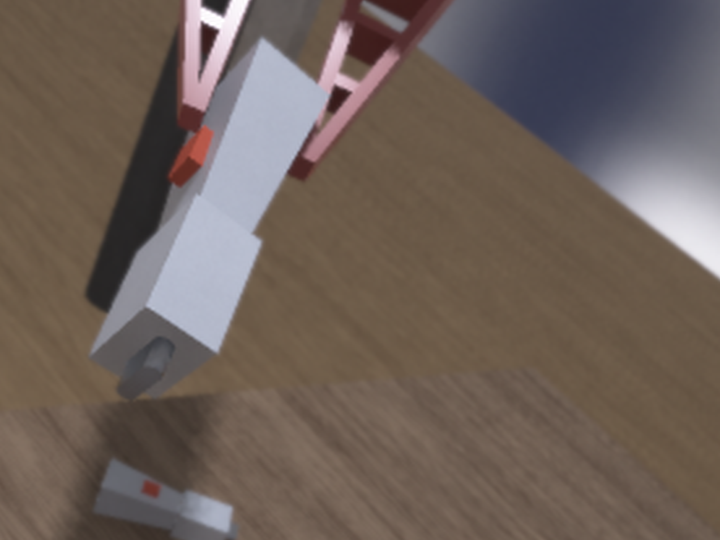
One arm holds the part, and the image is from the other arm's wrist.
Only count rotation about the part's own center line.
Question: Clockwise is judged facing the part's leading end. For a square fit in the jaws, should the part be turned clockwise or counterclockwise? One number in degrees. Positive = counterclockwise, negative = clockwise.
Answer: 17

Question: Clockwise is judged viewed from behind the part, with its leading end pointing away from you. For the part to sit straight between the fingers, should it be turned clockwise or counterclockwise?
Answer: Clockwise

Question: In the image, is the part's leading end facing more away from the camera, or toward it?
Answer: Toward
